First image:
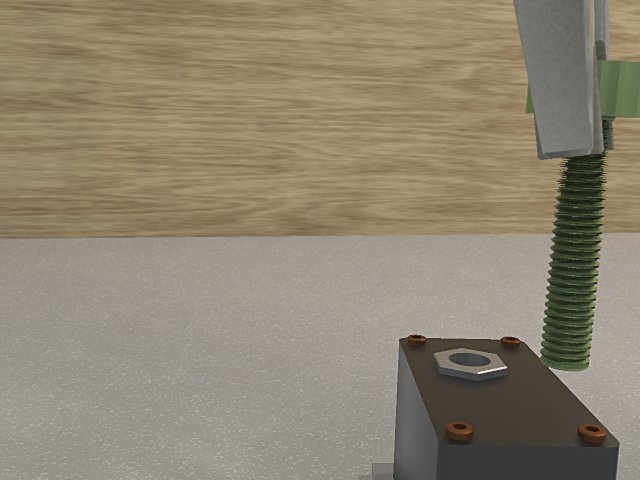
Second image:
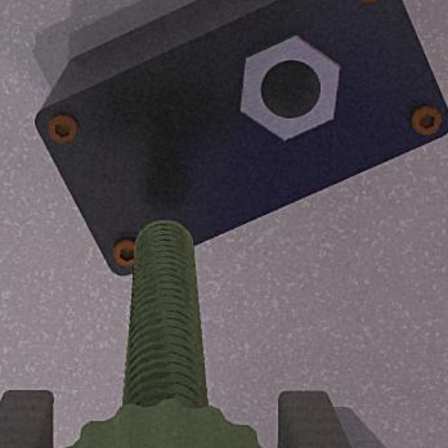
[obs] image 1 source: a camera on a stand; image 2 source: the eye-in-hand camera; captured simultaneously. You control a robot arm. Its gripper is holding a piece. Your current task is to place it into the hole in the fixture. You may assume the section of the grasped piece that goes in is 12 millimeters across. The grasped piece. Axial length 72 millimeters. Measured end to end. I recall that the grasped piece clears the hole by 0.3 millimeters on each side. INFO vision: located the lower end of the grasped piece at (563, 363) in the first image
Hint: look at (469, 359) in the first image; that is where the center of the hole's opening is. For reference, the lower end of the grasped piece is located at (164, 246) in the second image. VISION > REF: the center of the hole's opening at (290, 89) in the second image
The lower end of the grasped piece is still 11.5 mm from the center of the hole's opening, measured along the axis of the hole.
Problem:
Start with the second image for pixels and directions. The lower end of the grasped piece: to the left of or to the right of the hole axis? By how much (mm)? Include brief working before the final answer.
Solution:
Tip at (164, 246), hole at (290, 89)
Gap along the axis ≈ 11.5 mm
Pushed straight in, it lands at (164, 219)
Its miss has a component of 151.3 px to the left
Scale that way ≈ 4.75 px/mm
Offset = 151.3 / 4.75 = 31.9 mm
Answer: 31.9 mm left
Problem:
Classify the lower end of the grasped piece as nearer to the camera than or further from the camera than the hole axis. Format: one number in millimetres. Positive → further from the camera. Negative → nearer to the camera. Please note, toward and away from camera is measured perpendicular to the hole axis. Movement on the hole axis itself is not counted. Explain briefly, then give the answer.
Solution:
The second image: tip at (164, 246), hole at (290, 89)
The first image: tip at (563, 363), hole at (469, 359)
Let g be the gap along the axis, d the offset away from the second image's camera, and s the offset to the right in the second image
s ≈ -31.9 mm
In the second image it looks 13.2 mm out along the axis: 0.31 g + 0.89 d + 0.32 s = 13.2
In the first image it looks 1.1 mm out along the axis: 0.95 g + 0.31 s = 1.1
Solving: g = 11.6 mm, d = 22.3 mm
Answer: 22.3
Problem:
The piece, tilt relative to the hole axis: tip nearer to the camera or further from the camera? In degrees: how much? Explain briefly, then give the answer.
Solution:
If it were straight, the piece would be seen about 27° from end-on
It's seen about 28° from end-on
Its tail end leans 28 - 27 = 1° further from the camera, so its tip points nearer to the camera
Answer: 1° nearer
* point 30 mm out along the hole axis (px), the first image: (475, 260)
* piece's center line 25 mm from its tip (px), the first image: (574, 264)
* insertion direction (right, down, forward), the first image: [-0.02, 0.99, 0.17]
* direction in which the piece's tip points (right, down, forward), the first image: [-0.04, 0.99, 0.16]
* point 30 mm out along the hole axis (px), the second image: (321, 137)
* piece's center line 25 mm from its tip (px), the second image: (164, 322)
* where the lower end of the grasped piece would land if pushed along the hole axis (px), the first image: (560, 408)
